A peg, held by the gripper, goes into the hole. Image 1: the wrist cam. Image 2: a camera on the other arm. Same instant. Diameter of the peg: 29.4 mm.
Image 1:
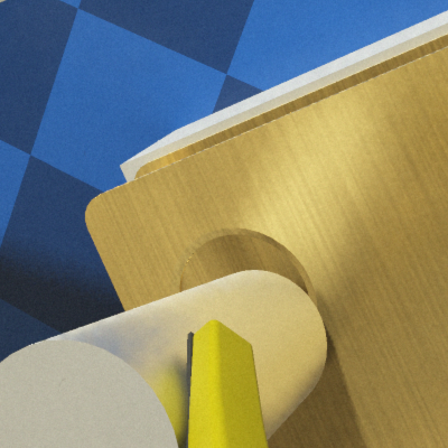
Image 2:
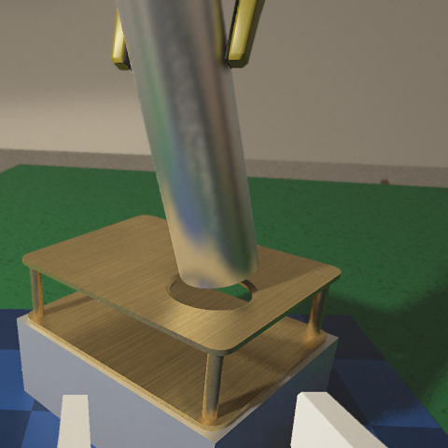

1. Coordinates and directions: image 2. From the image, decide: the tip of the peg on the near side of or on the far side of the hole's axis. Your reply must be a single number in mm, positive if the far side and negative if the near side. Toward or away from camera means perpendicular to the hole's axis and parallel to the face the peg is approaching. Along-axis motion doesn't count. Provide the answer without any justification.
7.3
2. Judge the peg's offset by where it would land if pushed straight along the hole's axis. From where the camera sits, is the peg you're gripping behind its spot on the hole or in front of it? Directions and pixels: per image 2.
Behind
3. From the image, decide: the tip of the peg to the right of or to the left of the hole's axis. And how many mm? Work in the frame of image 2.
Right, 2.0 mm
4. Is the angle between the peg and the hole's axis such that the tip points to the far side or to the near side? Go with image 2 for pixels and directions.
Far side
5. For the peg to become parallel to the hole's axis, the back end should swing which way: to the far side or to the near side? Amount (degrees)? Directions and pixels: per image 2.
Far side, 7°
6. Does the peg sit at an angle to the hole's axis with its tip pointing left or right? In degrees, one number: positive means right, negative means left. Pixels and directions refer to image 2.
14
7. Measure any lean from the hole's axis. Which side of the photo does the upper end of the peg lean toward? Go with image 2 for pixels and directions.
The left.
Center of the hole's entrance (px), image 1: [241, 302]
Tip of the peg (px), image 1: [257, 341]
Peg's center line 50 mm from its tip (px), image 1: [186, 388]
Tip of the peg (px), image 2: [218, 267]
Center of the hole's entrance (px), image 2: [210, 288]
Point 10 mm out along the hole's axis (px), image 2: [212, 264]
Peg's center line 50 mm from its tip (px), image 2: [194, 139]
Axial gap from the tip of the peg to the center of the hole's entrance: 5.7 mm
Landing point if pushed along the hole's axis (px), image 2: [217, 280]
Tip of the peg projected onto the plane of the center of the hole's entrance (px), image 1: [264, 330]
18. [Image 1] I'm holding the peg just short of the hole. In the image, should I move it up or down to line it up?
up
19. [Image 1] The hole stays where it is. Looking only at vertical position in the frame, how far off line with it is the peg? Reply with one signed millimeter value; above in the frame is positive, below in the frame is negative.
-5.5 mm
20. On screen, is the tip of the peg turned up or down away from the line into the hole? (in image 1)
down
